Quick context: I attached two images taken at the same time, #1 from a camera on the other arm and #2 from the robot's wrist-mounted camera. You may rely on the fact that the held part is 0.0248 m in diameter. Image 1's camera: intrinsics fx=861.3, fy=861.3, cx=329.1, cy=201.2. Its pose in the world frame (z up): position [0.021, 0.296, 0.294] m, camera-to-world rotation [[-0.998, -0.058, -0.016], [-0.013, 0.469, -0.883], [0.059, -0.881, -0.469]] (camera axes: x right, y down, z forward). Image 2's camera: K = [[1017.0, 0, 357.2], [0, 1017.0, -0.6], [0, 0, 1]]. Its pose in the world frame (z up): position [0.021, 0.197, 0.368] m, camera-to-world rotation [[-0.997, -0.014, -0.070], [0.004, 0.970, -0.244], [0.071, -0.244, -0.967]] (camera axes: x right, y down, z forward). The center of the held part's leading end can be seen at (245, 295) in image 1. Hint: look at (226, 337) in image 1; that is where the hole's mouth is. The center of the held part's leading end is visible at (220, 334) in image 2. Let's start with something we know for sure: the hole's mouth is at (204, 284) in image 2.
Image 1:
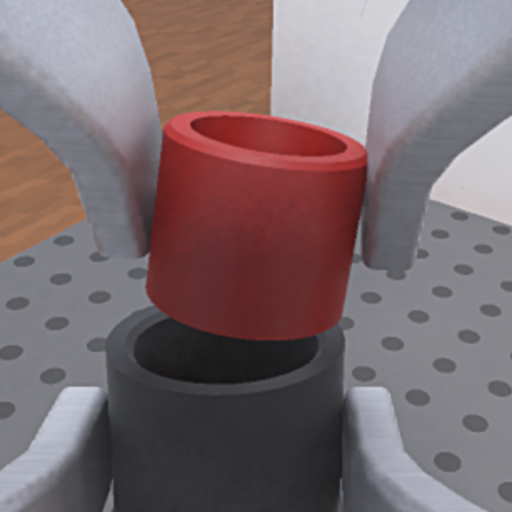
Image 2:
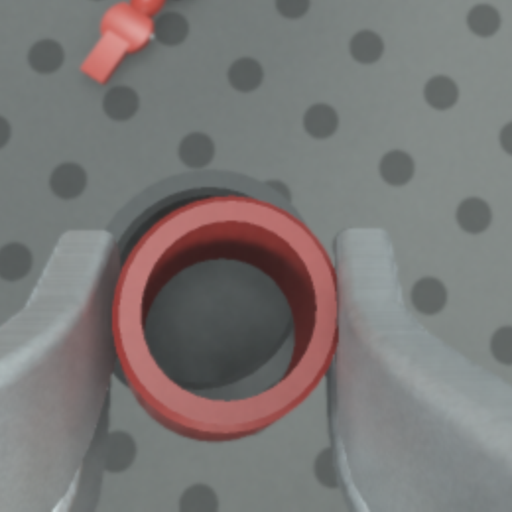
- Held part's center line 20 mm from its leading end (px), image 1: (268, 140)
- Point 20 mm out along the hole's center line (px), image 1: (225, 196)
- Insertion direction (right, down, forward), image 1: [-0.02, 0.96, 0.27]
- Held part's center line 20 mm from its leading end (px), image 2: (229, 308)
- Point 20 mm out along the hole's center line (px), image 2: (186, 251)
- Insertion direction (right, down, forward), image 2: [-0.03, 0.44, 0.90]
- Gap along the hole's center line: 9.5 mm
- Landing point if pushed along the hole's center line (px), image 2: (226, 345)
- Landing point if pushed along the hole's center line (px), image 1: (246, 364)
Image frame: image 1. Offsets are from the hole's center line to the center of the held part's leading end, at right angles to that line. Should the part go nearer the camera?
No
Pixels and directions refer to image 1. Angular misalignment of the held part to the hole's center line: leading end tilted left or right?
Left
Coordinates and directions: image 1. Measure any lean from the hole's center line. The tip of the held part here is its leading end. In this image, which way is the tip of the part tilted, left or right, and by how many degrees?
Left, 7.9 degrees
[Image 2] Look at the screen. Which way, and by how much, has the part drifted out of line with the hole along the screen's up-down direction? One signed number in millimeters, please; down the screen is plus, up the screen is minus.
+8.0 mm
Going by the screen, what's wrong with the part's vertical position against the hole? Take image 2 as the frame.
It's low
